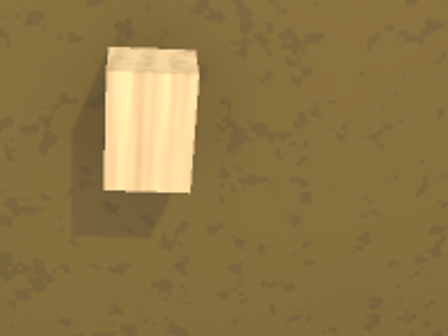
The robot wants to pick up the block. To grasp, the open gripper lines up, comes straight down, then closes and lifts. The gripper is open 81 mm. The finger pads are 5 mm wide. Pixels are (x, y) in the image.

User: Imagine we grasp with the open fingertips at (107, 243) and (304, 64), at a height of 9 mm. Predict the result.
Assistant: A finger catches its edge, and pushes it aside.
